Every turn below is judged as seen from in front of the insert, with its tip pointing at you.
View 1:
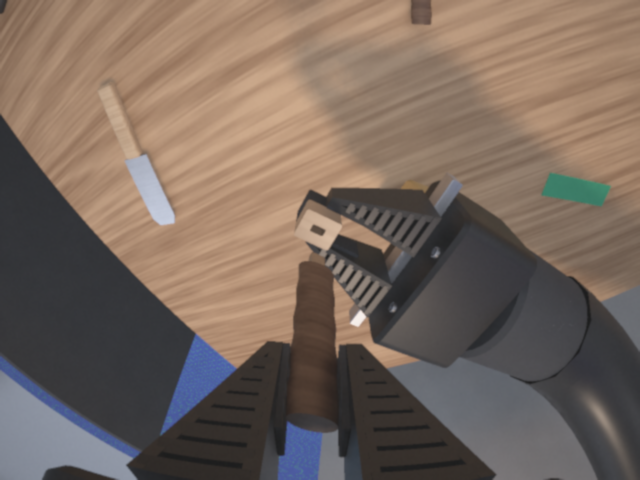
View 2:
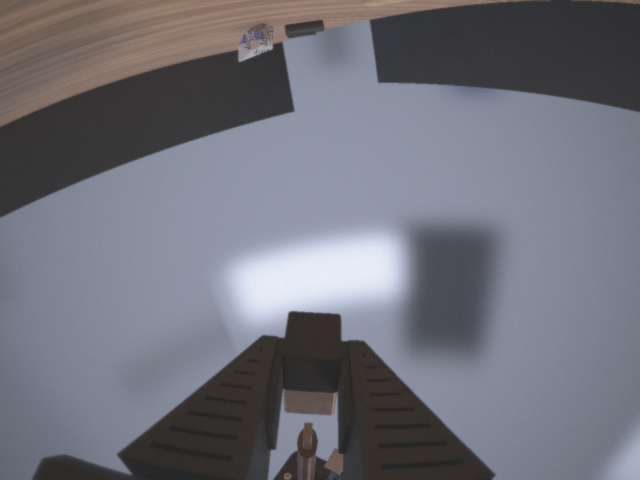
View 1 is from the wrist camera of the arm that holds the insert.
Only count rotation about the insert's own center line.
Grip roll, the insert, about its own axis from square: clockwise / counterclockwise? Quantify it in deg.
26° counterclockwise
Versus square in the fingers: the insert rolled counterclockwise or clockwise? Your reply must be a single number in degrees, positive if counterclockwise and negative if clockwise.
26
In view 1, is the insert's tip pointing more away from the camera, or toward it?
away
